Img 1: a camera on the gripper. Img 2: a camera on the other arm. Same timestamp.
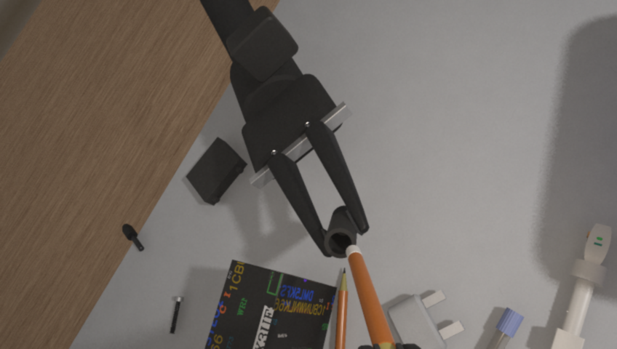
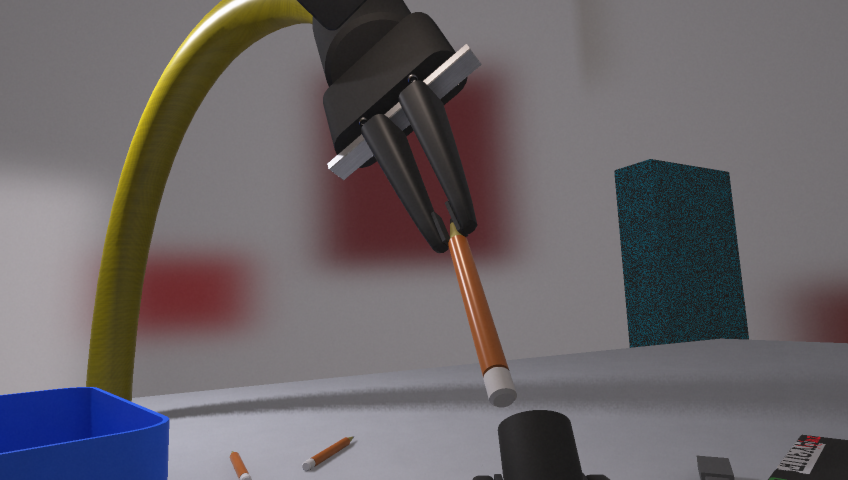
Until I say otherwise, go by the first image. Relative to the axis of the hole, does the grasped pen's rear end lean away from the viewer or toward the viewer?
Away

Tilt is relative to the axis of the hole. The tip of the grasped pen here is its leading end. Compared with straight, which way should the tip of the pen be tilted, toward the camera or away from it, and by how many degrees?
Away from the camera, 2°
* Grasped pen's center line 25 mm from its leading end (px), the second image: [485, 335]
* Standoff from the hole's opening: 10 mm
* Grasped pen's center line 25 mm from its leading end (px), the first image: [360, 274]
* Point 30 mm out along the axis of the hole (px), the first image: [336, 265]
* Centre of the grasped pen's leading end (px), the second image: [503, 400]
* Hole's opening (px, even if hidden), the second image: [534, 427]
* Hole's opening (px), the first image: [340, 243]
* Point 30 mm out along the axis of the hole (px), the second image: [517, 330]
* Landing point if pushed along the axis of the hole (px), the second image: [508, 436]
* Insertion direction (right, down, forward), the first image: [0.15, -0.19, 0.97]
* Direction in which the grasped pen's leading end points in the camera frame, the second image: [0.11, 0.56, -0.82]
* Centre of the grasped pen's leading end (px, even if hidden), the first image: [352, 250]

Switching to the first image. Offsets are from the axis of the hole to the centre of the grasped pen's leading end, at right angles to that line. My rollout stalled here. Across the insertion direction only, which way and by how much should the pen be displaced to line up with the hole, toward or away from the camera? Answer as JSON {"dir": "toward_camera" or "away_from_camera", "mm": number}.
{"dir": "away_from_camera", "mm": 1}

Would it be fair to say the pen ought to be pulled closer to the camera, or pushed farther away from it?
pushed
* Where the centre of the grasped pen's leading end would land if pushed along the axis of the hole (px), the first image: [353, 243]
